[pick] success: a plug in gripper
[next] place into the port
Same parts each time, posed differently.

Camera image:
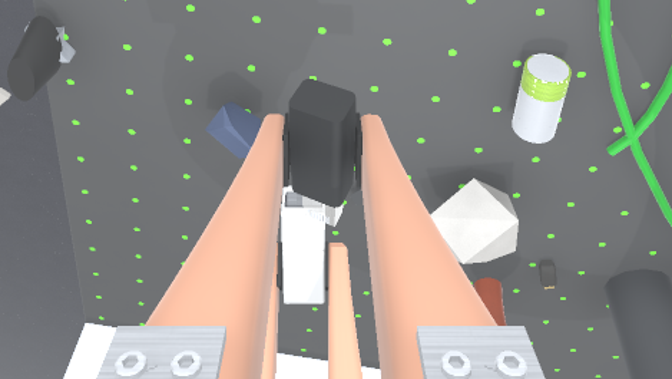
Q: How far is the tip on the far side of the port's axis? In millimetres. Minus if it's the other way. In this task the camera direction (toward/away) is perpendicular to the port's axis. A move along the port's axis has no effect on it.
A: -8

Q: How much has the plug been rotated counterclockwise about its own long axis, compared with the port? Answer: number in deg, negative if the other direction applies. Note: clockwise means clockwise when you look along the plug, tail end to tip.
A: -25

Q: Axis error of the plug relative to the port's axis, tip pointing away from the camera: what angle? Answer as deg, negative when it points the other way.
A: 14

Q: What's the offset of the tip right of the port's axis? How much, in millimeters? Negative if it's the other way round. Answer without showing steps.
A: 7

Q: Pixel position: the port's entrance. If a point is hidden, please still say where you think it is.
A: (303, 199)

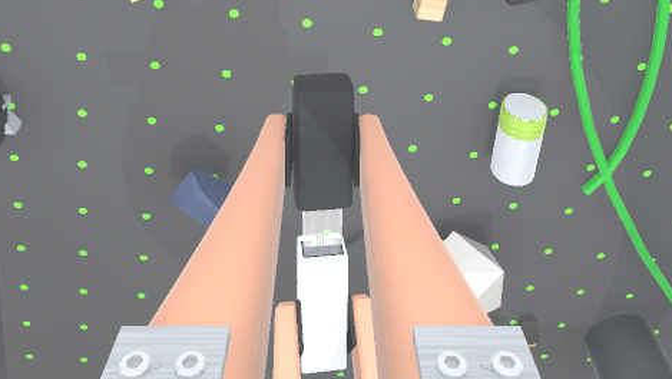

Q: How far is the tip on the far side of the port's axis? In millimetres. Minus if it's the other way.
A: 0

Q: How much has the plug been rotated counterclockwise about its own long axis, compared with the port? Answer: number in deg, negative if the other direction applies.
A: 0

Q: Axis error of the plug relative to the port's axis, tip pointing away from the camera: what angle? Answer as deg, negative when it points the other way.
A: 0

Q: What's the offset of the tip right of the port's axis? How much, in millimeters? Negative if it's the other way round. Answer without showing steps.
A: 0

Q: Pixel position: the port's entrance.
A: (322, 247)

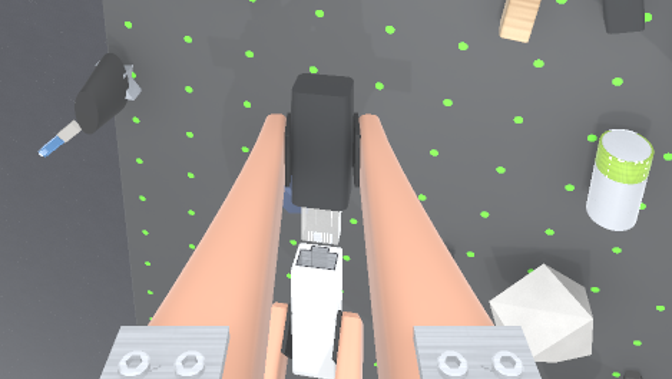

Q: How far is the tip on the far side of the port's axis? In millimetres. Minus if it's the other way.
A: -1

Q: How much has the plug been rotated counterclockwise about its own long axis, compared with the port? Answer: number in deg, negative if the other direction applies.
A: 0

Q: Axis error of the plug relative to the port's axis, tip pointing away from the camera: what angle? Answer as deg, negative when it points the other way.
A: 2

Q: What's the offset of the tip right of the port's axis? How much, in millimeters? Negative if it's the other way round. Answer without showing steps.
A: 1

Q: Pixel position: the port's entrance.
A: (317, 259)

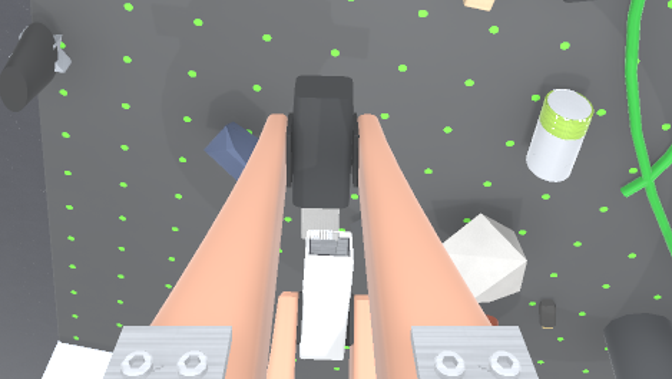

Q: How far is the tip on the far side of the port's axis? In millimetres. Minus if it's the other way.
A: 3

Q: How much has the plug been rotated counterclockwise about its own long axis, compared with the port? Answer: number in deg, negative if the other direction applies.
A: -1

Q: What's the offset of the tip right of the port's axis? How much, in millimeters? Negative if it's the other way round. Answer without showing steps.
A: -3

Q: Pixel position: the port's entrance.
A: (329, 246)

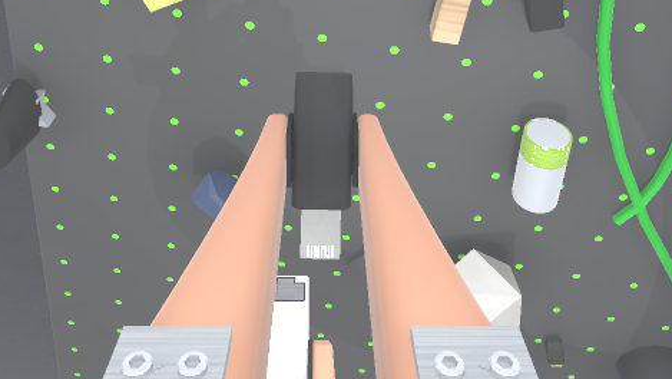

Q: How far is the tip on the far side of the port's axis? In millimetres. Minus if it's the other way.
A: -7

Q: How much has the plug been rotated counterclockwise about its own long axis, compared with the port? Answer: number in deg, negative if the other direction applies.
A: 0

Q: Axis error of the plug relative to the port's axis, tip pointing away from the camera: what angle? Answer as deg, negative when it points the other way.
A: -22

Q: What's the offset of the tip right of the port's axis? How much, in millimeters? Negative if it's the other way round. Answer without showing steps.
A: 11

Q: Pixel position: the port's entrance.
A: (284, 291)

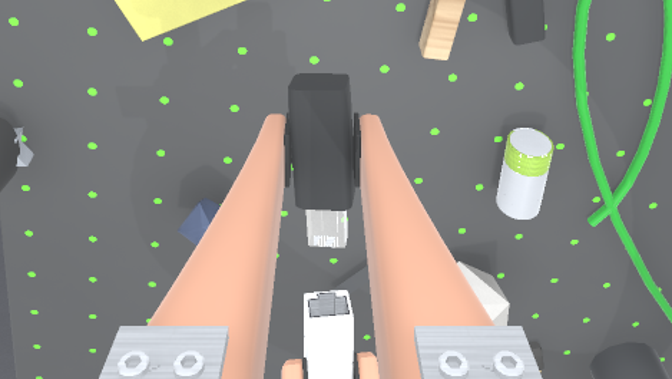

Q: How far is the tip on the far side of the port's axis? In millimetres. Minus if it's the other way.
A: 1

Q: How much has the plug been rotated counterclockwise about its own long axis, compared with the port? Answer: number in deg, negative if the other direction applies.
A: -16

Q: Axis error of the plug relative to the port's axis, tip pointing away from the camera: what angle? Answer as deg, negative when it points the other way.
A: -1

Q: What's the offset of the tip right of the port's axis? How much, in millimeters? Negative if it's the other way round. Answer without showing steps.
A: 0

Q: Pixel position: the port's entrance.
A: (328, 306)

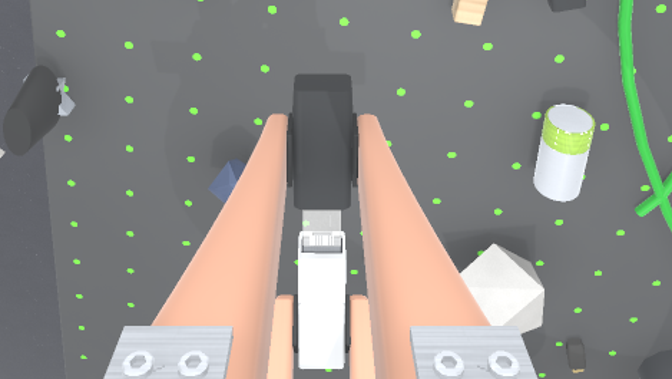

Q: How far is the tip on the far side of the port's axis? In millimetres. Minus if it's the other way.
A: 0

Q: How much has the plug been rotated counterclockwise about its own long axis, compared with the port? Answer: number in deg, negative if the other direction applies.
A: 0

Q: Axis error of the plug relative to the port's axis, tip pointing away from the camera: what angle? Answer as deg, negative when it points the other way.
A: 0

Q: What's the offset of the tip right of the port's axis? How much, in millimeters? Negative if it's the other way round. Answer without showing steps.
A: 0

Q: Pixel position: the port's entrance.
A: (322, 244)

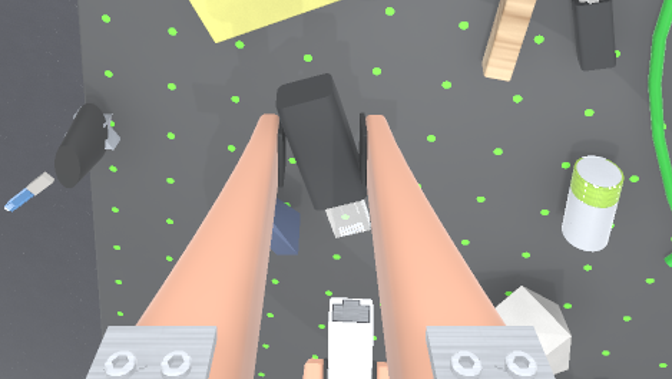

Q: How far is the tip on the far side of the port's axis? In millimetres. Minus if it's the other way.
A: 0

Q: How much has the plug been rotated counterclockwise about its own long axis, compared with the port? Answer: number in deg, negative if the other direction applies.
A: 3

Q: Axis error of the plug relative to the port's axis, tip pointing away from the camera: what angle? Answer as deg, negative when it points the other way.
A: 9

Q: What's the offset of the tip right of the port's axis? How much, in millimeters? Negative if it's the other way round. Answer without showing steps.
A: 0

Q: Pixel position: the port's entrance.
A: (351, 313)
